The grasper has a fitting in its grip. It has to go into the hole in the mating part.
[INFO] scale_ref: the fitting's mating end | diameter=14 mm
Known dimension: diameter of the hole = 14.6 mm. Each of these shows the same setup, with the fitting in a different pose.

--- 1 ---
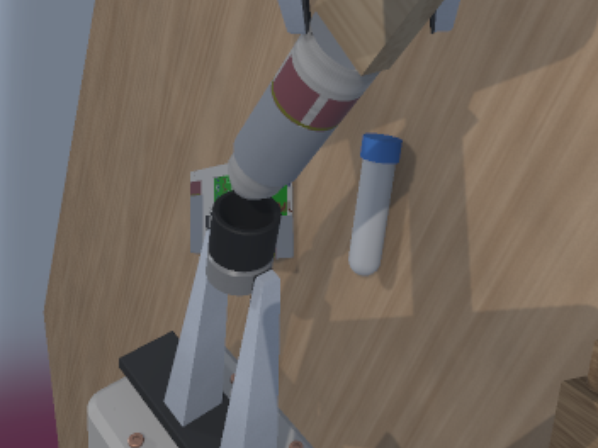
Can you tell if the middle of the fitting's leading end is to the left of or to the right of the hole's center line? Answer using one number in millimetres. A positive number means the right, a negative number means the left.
-1
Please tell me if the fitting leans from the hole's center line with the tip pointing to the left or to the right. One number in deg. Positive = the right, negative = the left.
-16
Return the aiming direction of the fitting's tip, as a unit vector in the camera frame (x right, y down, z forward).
[-0.49, 0.56, 0.67]

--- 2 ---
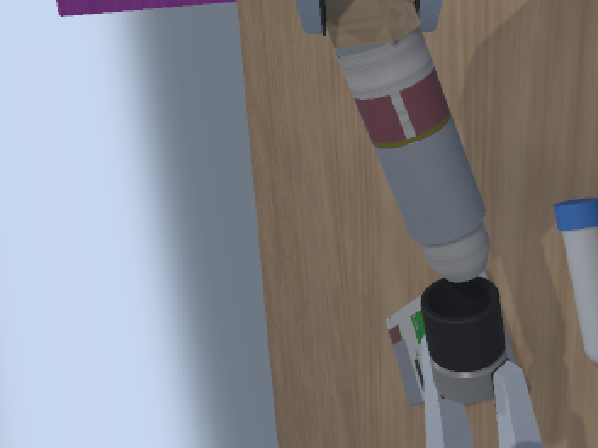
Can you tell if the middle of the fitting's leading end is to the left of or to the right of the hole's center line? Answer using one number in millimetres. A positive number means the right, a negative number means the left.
2
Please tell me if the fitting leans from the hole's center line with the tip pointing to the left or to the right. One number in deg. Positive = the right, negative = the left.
11
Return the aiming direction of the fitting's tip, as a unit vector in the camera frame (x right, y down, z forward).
[0.35, 0.88, 0.33]

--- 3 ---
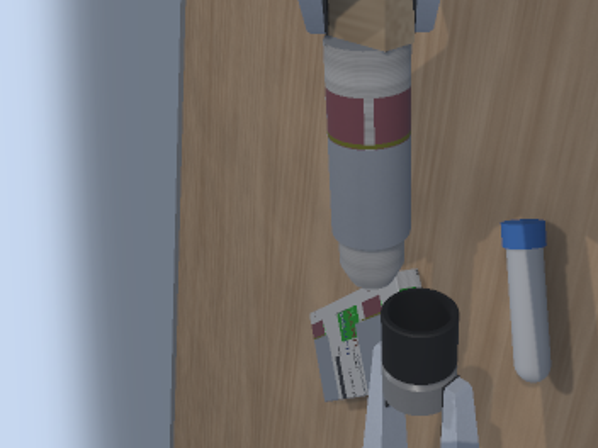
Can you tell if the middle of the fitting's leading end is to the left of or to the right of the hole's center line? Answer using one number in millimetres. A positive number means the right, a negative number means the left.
-10
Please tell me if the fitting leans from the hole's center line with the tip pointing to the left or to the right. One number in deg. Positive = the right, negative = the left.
0
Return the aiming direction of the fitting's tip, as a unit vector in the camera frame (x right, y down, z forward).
[0.01, 0.92, 0.40]

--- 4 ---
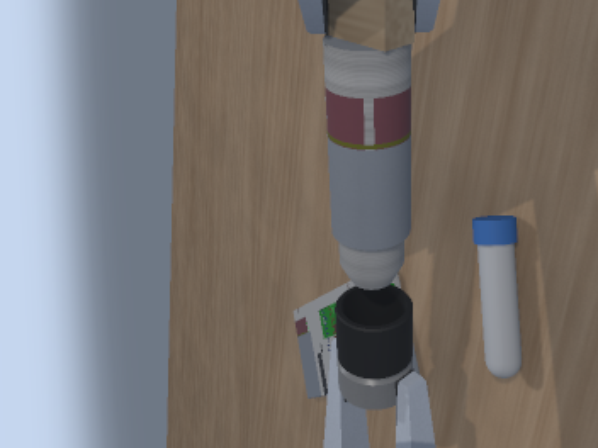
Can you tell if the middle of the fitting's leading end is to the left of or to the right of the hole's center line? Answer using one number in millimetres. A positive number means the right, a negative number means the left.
0
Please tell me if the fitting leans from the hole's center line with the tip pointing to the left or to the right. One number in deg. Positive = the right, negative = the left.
0
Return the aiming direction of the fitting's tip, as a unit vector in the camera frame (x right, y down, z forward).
[0.01, 0.92, 0.39]

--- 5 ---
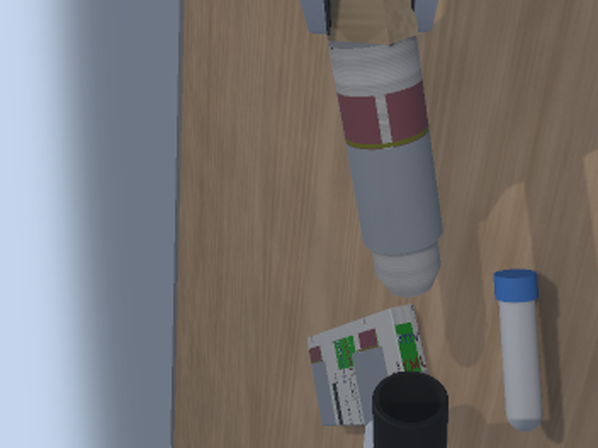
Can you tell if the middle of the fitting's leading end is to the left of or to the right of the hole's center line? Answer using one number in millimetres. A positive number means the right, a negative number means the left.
0
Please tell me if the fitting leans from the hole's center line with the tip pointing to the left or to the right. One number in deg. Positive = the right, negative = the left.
8
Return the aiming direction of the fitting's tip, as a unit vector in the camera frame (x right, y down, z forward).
[0.15, 0.94, 0.32]

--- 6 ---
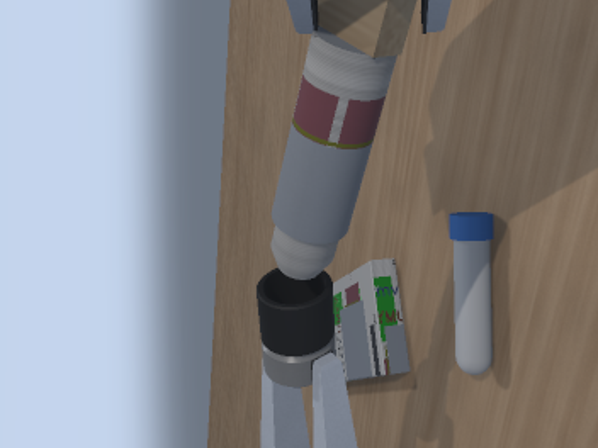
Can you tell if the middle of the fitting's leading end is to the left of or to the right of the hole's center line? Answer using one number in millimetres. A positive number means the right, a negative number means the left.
1
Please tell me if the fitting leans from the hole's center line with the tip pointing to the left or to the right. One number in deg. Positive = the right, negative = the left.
-15
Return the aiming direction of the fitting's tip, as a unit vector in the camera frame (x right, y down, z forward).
[-0.25, 0.88, 0.41]

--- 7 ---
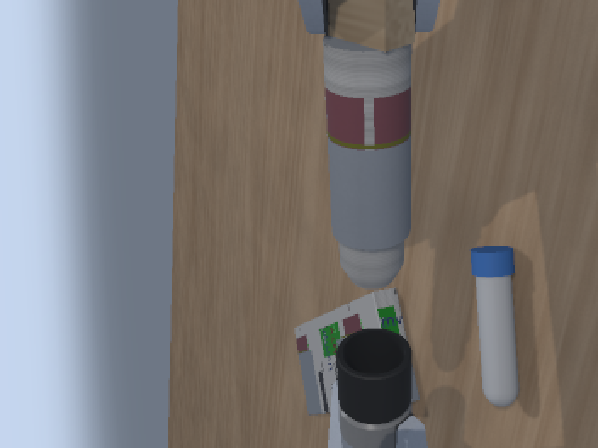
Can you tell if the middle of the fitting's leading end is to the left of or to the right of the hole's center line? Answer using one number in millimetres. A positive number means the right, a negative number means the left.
0
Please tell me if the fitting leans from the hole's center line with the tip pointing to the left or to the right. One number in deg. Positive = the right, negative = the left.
0
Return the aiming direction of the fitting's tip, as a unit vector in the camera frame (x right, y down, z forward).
[0.01, 0.92, 0.40]

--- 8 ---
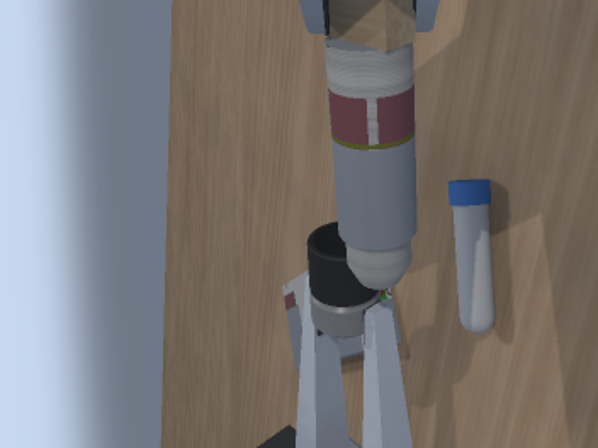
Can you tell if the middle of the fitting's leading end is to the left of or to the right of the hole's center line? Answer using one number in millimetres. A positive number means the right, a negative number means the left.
8
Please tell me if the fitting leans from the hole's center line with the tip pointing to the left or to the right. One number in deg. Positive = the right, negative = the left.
2
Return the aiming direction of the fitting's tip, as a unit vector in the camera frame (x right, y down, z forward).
[0.04, 0.92, 0.39]
